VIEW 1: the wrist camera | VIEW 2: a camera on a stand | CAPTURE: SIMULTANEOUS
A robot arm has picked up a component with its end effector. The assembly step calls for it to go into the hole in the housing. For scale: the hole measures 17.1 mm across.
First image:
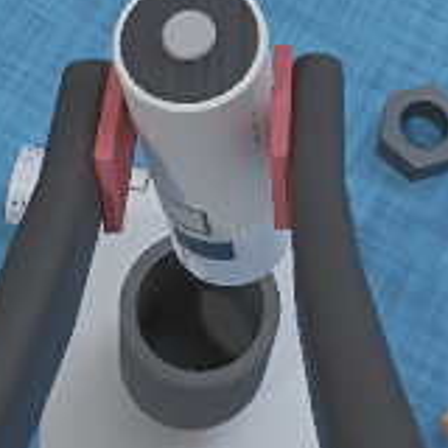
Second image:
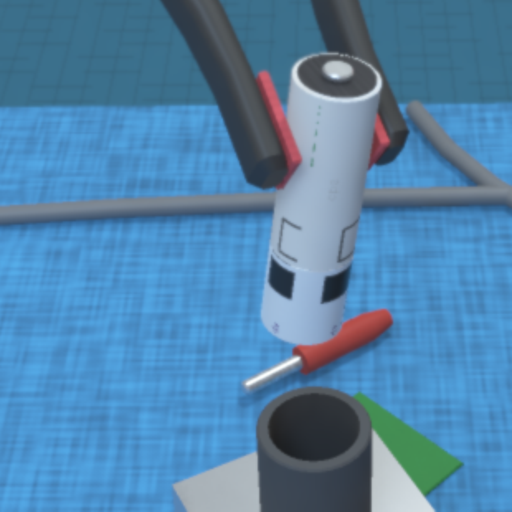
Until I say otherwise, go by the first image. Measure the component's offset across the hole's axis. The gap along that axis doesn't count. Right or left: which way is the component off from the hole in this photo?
It's off to the right.

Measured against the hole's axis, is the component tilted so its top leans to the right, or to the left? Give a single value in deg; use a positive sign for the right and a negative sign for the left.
-7.9

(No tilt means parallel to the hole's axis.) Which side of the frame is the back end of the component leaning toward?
Left

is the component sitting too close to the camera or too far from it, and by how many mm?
too far from the camera, 1.7 mm

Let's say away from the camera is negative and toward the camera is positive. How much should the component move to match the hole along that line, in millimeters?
+1.7 mm

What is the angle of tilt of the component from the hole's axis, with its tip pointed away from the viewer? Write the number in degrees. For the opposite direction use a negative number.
-0.6

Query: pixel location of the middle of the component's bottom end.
[232, 227]

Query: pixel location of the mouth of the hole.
[200, 306]

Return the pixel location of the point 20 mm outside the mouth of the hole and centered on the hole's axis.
[206, 261]

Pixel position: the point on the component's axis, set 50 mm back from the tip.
[189, 38]

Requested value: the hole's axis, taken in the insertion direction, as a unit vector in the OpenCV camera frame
[-0.13, 0.50, 0.86]

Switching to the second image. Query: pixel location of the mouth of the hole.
[314, 426]

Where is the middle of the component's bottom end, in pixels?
[301, 319]

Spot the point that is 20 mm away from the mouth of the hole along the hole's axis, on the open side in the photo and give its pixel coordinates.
[312, 346]

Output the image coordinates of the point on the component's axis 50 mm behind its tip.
[337, 75]

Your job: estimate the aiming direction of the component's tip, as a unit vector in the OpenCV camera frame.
[-0.12, 0.85, 0.51]

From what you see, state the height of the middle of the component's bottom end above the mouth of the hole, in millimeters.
28.7 mm

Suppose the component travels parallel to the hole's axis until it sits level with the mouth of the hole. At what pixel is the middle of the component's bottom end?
[304, 436]

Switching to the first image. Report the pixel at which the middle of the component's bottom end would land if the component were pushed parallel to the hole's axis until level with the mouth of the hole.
[220, 296]

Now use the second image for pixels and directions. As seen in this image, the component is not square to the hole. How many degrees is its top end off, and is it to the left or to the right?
7.7 degrees, to the right

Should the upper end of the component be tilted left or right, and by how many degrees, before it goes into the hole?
Left, 7.7 degrees

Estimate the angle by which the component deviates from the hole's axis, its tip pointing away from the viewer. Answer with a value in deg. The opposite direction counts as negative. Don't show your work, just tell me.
-1.9

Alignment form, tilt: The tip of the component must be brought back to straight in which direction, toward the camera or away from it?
The tip must be brought back 1.9° away from the camera.
